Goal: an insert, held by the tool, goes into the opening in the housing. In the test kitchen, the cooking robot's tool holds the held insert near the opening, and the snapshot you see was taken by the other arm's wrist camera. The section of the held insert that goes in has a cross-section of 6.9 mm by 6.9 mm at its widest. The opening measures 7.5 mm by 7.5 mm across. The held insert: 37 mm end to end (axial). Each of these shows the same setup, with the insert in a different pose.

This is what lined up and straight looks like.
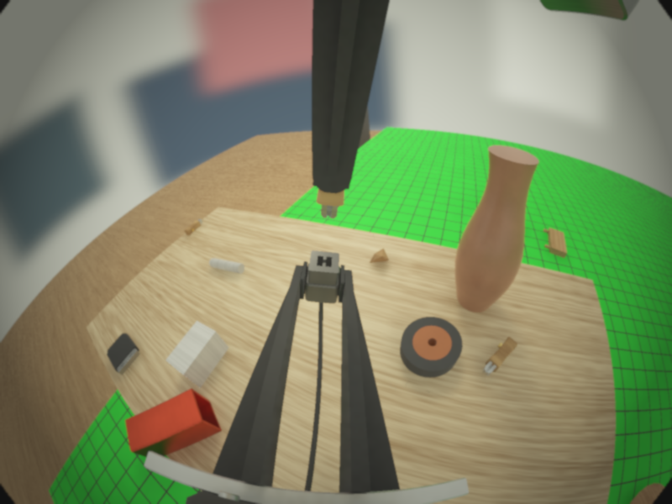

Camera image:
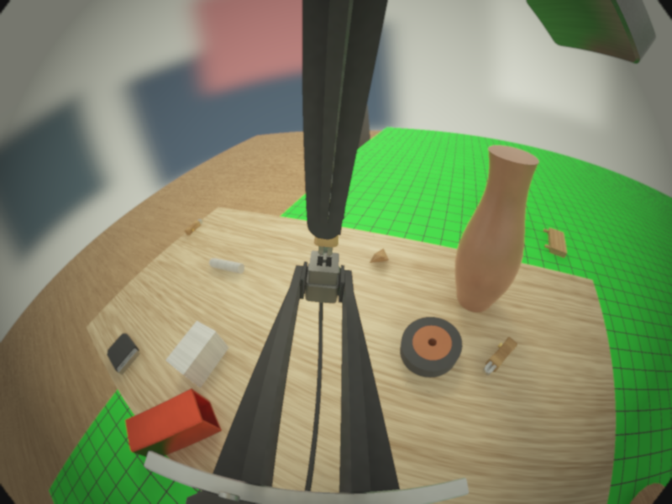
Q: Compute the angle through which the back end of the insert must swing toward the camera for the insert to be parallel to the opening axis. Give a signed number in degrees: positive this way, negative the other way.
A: 0
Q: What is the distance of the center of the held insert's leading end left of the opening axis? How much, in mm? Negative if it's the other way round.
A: 0.0
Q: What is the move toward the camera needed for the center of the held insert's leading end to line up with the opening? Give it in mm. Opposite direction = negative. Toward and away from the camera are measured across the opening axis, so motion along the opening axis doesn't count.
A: 0.0
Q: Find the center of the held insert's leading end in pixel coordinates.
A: (325, 252)
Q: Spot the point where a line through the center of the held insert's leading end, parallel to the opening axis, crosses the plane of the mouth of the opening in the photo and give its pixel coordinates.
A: (324, 261)
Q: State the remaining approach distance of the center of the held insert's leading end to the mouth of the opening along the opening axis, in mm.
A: 6.1 mm

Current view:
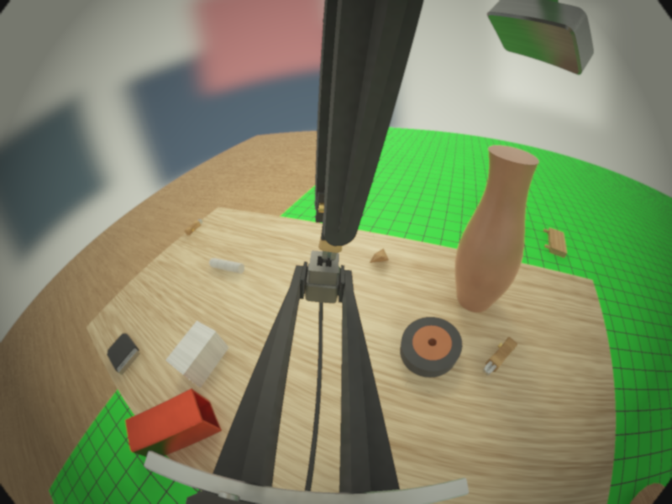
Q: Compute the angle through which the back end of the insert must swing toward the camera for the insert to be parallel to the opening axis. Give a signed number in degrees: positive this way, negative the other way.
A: 0
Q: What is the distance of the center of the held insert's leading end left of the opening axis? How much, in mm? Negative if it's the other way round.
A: -2.0
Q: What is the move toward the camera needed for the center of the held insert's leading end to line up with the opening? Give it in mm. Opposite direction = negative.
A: 1.0
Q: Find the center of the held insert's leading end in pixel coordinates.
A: (328, 257)
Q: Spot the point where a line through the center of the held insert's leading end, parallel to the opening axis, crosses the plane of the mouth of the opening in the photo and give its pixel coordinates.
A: (328, 260)
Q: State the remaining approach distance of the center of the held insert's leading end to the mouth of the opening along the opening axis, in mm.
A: 2.3 mm

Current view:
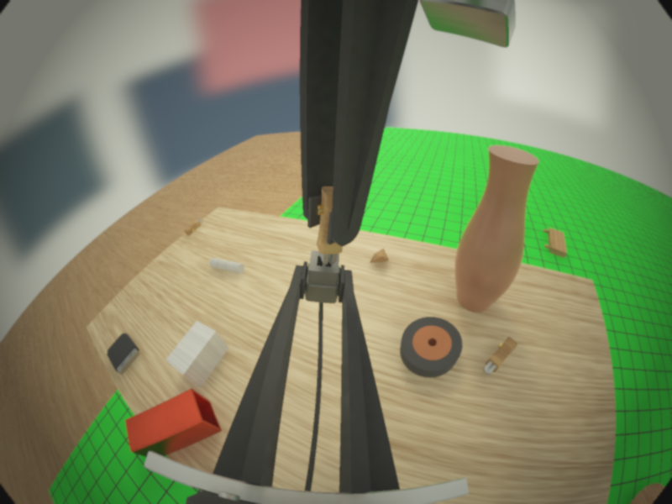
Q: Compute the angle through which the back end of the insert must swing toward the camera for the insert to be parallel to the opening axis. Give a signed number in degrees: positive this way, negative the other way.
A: 8
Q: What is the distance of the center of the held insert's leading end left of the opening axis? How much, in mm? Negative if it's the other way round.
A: -1.6
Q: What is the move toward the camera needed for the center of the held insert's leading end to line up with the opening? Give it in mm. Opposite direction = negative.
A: -1.9
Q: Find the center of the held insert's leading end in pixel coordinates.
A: (327, 261)
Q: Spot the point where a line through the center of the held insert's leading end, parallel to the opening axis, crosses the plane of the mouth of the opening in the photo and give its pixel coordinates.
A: (327, 264)
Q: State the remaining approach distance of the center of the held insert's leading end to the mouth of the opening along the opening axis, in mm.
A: 2.0 mm

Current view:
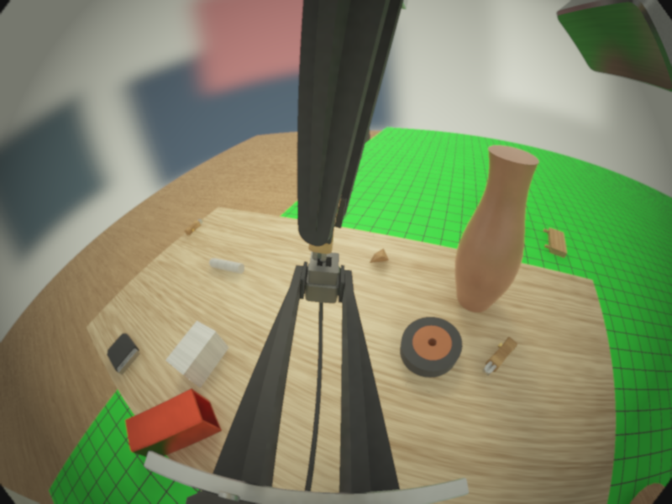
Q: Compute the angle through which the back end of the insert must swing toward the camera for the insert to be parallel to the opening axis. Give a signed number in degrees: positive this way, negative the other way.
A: -1
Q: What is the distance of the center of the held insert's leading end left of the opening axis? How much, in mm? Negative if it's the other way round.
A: 2.7
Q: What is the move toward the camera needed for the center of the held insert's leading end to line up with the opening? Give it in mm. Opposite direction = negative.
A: 0.3
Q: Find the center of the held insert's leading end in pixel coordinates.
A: (319, 257)
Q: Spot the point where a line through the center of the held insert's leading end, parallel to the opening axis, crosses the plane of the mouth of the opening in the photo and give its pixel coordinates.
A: (319, 260)
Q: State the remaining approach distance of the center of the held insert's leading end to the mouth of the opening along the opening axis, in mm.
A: 1.9 mm

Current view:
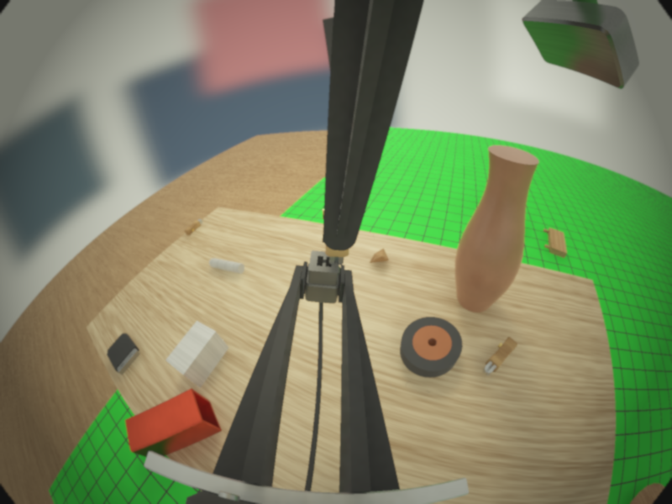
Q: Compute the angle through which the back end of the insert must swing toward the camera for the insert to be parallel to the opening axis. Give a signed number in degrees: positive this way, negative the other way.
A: 0
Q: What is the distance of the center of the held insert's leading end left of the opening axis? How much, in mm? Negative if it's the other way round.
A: -6.0
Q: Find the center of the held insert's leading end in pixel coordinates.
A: (336, 261)
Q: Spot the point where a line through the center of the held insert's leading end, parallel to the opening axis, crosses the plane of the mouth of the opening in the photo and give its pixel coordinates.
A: (336, 262)
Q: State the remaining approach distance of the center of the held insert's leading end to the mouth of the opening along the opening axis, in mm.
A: 0.6 mm

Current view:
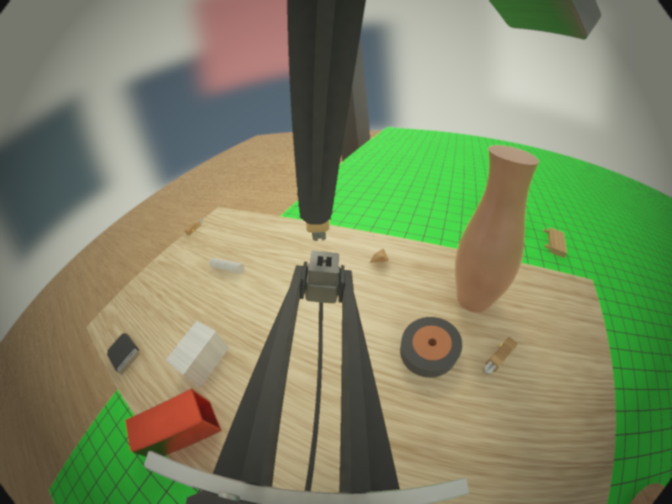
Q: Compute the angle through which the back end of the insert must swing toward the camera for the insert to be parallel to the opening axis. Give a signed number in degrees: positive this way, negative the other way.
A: -2
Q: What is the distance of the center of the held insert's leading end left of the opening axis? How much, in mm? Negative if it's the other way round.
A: 3.4
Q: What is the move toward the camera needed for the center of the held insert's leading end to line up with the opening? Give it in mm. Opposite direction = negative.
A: 8.2
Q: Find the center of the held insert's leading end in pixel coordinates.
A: (319, 237)
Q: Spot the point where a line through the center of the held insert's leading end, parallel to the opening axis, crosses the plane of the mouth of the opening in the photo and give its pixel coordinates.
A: (318, 250)
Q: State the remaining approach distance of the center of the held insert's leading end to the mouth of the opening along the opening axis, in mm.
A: 8.5 mm
